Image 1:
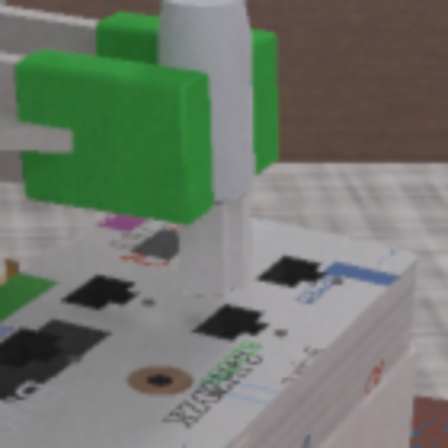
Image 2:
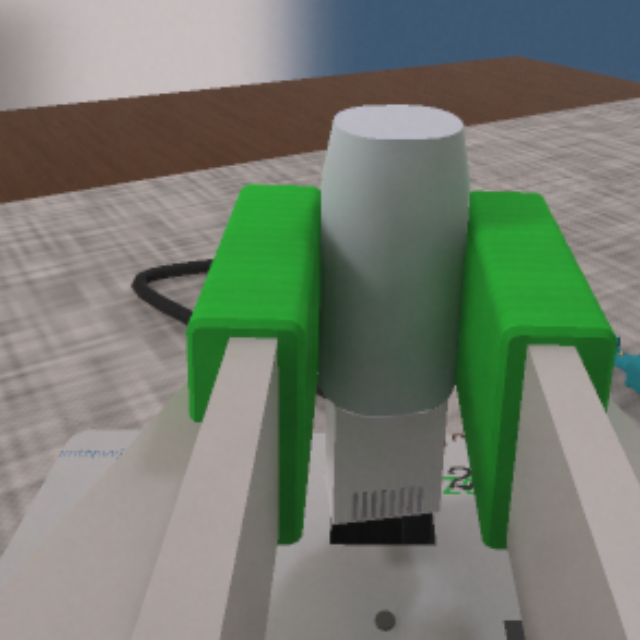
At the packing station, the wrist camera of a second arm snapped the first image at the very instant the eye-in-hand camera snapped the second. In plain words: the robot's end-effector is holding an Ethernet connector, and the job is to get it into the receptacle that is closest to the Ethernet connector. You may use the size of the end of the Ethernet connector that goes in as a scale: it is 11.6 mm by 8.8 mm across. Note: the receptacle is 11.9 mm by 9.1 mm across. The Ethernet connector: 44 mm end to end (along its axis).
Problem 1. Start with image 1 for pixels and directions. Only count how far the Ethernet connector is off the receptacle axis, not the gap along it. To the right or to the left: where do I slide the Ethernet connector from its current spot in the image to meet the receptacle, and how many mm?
To the right, 2.6 mm
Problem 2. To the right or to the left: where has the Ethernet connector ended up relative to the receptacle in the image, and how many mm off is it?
To the left, 2.6 mm
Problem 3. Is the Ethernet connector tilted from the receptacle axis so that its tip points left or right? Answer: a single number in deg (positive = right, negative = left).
3.3
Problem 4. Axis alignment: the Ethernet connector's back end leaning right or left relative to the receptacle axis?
left
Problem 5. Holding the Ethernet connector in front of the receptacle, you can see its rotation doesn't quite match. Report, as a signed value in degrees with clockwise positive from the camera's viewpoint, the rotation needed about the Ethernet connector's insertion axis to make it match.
+10.2 degrees
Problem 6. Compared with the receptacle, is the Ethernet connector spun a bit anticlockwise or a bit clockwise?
anticlockwise
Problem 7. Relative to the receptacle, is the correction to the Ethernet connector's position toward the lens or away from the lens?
Toward the lens
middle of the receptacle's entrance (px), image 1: (229, 322)
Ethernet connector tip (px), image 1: (213, 281)
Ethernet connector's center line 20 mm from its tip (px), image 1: (208, 155)
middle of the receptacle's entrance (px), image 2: (382, 522)
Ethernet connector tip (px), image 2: (380, 497)
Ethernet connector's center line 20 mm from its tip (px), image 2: (388, 339)
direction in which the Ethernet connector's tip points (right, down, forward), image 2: [-0.04, 0.95, 0.30]
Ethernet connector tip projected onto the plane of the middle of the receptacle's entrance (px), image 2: (379, 541)
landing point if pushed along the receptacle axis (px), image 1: (212, 317)
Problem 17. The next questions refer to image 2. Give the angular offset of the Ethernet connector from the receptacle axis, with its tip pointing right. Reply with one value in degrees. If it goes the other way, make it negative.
-0.8
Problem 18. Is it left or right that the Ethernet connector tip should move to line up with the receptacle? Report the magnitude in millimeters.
0.3 mm right
